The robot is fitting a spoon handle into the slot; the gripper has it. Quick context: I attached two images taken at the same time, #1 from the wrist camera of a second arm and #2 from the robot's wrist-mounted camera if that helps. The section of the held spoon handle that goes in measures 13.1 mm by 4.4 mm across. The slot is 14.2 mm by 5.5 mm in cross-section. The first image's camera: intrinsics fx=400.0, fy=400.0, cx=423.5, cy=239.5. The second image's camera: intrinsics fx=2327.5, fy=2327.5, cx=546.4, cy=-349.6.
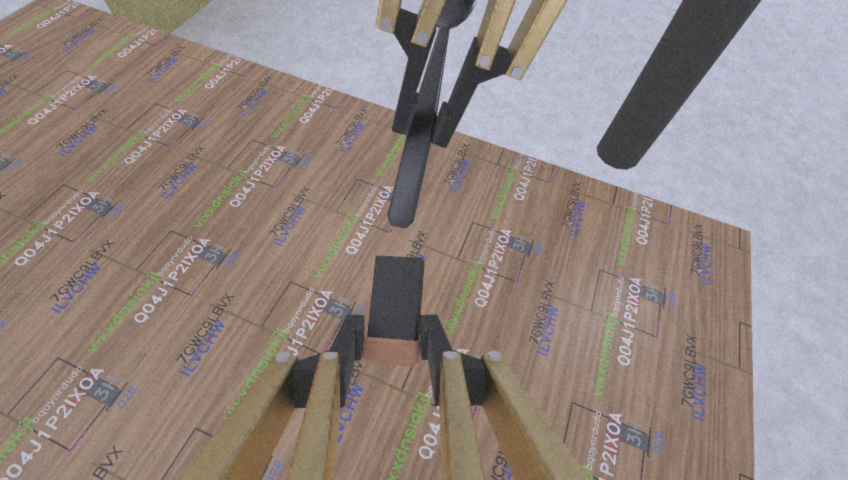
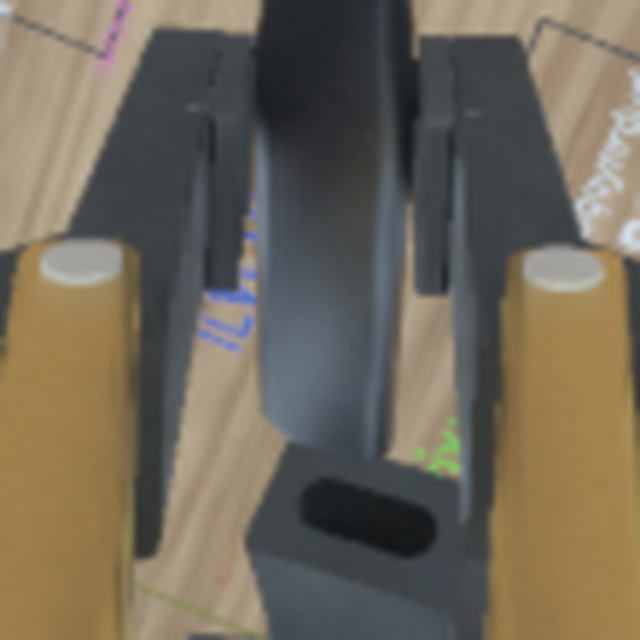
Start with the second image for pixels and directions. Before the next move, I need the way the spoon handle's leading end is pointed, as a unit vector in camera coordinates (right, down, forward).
[-0.08, 0.70, 0.71]
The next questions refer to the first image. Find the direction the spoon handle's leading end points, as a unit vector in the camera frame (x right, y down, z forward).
[-0.21, 0.95, -0.22]
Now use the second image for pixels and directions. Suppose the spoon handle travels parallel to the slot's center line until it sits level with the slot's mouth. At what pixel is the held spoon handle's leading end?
(342, 518)
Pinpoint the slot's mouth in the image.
(367, 517)
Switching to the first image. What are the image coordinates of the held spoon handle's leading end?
(398, 226)
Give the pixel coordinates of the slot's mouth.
(400, 259)
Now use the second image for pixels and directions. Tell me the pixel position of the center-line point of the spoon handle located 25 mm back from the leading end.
(329, 302)
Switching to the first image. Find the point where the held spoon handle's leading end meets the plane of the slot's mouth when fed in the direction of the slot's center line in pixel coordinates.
(395, 258)
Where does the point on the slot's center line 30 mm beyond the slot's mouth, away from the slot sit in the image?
(406, 197)
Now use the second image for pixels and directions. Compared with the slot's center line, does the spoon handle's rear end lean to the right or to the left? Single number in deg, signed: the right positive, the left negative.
6
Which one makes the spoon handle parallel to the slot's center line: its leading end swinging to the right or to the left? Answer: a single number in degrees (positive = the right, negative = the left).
6
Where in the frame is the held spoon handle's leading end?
(325, 439)
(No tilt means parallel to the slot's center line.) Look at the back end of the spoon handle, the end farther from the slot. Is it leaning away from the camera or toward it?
Toward it
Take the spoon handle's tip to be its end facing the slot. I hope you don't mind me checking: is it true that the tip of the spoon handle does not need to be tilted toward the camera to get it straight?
No
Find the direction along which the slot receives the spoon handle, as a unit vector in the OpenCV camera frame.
[0.05, 0.73, 0.68]
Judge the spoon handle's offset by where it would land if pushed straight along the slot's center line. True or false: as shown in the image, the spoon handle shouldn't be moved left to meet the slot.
True
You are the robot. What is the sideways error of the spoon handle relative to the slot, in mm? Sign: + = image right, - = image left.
-2.3 mm
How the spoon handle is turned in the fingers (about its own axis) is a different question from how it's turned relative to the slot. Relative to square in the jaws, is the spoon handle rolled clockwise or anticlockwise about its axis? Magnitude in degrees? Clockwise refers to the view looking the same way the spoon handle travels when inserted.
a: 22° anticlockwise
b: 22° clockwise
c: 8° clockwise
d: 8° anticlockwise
b
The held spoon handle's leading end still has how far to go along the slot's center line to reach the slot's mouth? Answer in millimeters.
15.3 mm
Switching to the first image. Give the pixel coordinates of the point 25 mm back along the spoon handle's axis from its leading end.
(409, 177)
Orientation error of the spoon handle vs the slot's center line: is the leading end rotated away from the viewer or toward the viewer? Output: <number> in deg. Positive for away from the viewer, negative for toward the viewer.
1
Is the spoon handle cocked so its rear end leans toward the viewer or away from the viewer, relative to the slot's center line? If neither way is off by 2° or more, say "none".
none
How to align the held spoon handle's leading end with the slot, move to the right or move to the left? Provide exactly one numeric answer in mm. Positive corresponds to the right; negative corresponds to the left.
2.4
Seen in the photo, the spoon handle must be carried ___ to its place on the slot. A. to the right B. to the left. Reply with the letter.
A
